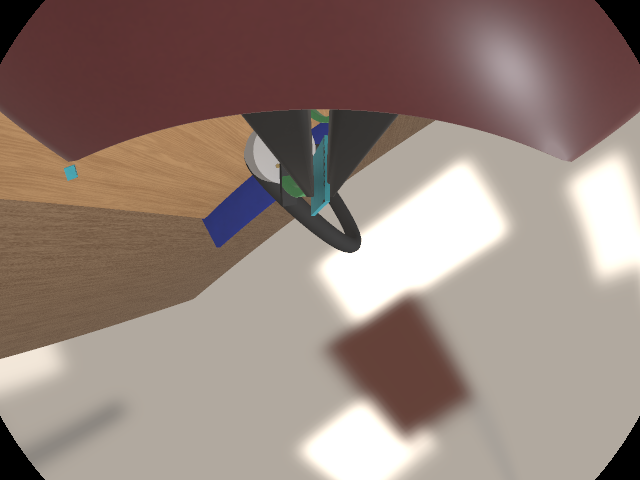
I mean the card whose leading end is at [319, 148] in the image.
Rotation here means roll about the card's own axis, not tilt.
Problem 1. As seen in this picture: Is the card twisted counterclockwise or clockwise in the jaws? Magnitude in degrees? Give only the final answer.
clockwise, 15.9°
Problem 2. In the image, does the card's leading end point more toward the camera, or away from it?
away
